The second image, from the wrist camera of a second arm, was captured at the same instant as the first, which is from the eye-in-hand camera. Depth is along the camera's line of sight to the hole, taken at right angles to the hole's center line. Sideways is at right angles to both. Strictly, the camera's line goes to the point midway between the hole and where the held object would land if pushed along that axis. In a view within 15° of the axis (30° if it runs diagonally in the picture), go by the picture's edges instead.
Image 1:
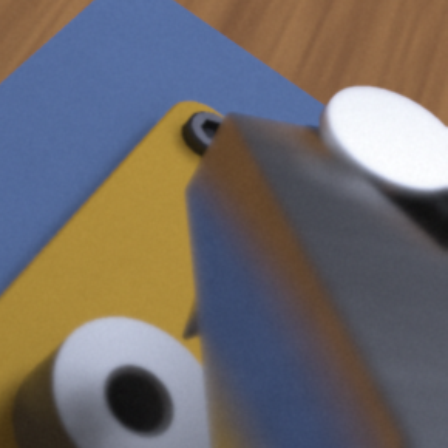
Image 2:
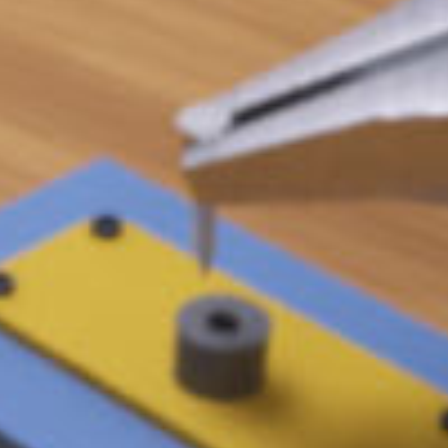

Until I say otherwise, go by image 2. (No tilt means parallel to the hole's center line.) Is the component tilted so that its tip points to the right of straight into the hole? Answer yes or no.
yes
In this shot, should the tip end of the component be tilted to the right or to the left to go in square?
It should be tilted to the left.
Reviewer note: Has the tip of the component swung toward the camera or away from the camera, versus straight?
The tip has swung 2.5° away from the camera.
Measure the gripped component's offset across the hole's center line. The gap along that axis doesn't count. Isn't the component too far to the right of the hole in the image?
No
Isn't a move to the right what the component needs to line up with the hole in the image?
Yes
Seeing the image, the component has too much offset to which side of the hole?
The left
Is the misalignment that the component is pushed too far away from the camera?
Yes
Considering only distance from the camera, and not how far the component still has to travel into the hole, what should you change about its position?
Move it closer to the camera
